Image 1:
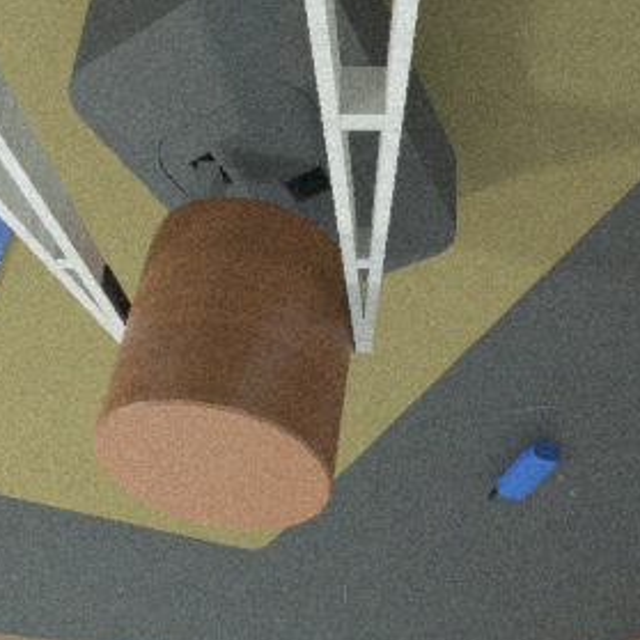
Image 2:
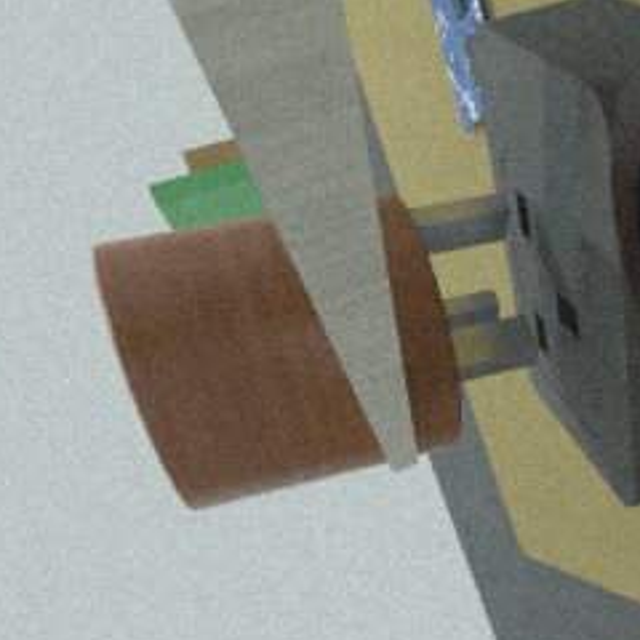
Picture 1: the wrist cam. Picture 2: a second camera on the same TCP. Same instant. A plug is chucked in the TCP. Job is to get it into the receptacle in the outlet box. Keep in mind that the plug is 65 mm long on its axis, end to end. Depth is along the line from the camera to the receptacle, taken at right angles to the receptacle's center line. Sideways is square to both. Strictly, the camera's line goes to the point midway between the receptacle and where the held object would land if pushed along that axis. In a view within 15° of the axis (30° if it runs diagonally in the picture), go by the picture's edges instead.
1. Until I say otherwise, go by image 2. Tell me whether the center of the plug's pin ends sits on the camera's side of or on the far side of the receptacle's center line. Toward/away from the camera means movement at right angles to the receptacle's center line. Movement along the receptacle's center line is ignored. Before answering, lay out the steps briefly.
Image 2: tip at (517, 306), receptacle at (551, 299)
Image 1: tip at (269, 225), receptacle at (280, 197)
Let g be the gap along the axis, d the offset away from image 2's camera, and s the offset downward in image 2
s ≈ -0.6 mm
In image 2 it looks 6.3 mm out along the axis: 0.96 g + 0.28 d = 6.3
In image 1 it looks 5.7 mm out along the axis: 0.68 g + 0.68 d + 0.28 s = 5.7
Solving: g = 5.7 mm, d = 2.9 mm
Answer: far side
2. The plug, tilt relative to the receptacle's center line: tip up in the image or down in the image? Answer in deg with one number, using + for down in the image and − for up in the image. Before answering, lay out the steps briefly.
Tip at (517, 306)
50 mm back along its center line: (240, 365)
If it were straight, that would be at (250, 392)
The difference has a component of 28.2 px up in the image
At about 6.42 px/mm, that's 28.2 / 6.42 = 4.4 mm
Its back end leans asin(4.4 / 50) = 5° that way, so its tip points down in the image
Answer: 5
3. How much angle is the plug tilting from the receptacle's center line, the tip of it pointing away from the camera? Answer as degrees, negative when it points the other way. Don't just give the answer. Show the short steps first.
If it were straight, the plug would be seen about 76° from end-on
It's seen about 73° from end-on
Its back end leans 76 - 73 = 3° towards the camera, so its tip points away from the camera
Answer: 3
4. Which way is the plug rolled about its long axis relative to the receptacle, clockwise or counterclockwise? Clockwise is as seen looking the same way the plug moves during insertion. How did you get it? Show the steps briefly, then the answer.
Across its tip, its midline runs from (496, 257) to (539, 357)
Matched to the receptacle, that would run from (497, 282) to (540, 332)
So it's rolled about 26° clockwise
Answer: clockwise
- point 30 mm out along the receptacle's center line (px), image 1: (268, 309)
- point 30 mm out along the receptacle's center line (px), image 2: (394, 350)
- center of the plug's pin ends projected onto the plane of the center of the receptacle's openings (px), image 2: (546, 296)
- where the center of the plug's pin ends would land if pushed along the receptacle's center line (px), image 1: (271, 205)
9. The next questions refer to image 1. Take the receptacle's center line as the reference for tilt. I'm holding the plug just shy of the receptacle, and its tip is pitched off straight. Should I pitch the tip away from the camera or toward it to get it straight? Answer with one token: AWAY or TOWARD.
TOWARD
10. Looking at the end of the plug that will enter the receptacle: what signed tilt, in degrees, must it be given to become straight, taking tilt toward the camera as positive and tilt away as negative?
4°
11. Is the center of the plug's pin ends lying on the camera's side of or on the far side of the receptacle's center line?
far side
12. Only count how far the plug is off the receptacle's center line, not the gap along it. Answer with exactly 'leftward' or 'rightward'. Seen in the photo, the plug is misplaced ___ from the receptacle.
leftward
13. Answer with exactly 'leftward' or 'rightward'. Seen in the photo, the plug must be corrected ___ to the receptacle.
rightward
